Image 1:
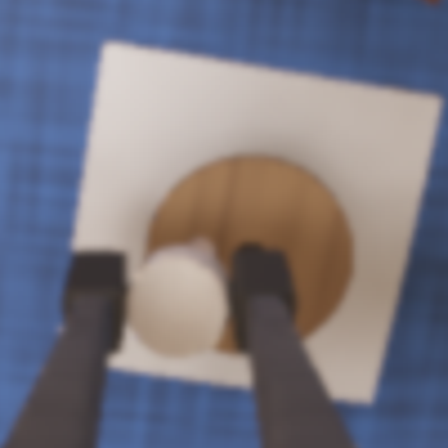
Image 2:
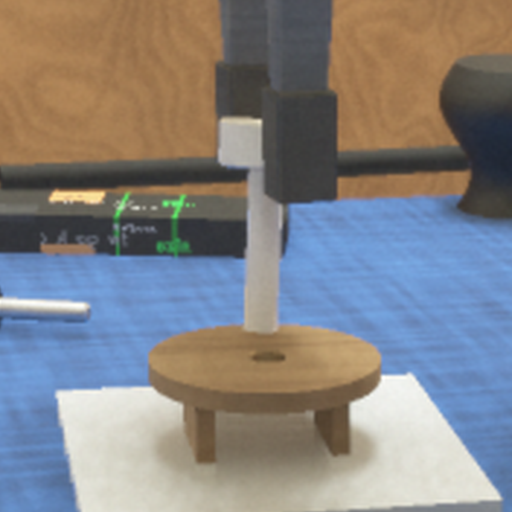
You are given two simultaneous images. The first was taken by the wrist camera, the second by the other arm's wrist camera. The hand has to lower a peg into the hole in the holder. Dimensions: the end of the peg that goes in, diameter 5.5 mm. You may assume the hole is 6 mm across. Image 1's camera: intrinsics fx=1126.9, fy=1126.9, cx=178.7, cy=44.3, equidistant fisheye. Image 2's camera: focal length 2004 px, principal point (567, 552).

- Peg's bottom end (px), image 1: (200, 253)
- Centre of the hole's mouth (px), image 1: (250, 258)
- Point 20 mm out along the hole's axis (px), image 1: (257, 301)
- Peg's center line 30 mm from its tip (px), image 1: (179, 302)
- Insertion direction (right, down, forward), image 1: [0.00, -0.16, 0.99]
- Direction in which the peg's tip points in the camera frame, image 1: [0.12, -0.06, 0.99]
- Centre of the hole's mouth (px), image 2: (268, 356)
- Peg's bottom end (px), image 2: (260, 330)
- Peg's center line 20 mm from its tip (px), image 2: (265, 207)
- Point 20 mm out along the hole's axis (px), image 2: (266, 234)
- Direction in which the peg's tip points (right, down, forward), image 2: [-0.08, 0.97, 0.24]
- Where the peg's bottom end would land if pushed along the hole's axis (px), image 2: (260, 340)
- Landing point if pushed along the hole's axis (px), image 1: (200, 250)

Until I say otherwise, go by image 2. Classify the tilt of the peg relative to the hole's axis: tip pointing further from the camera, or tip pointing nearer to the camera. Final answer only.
Nearer

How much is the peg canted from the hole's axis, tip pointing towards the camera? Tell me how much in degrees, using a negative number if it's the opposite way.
8

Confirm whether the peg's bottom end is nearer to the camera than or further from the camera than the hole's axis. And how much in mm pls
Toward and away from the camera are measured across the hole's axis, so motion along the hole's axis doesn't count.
Further, 8.9 mm

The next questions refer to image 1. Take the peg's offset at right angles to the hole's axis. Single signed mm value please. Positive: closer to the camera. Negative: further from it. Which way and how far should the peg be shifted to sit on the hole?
-2.7
